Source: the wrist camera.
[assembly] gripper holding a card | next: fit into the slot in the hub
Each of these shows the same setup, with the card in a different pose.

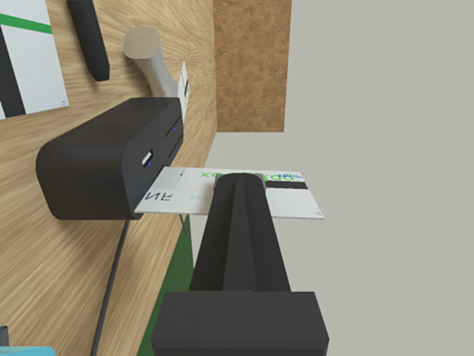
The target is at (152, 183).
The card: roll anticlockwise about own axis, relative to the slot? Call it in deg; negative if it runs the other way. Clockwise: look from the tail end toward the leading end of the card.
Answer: -3
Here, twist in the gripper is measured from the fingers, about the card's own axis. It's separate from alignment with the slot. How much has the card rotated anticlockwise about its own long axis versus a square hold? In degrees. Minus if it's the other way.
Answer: 0
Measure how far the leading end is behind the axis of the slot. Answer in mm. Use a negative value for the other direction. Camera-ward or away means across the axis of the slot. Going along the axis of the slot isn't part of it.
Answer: -7.0
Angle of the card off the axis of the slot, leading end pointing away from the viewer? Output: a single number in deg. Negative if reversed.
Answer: -1
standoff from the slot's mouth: 1.9 mm

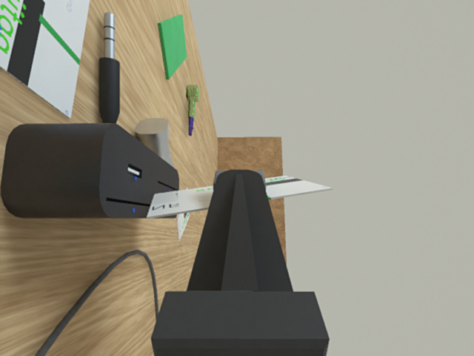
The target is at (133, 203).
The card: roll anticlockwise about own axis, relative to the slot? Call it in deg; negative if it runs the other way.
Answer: +16
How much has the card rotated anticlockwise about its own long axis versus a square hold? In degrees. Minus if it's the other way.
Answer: -16
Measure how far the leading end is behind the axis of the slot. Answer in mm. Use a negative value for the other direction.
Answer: +5.6
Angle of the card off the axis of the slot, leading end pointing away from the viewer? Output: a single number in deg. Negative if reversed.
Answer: -13
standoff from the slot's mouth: 6.8 mm
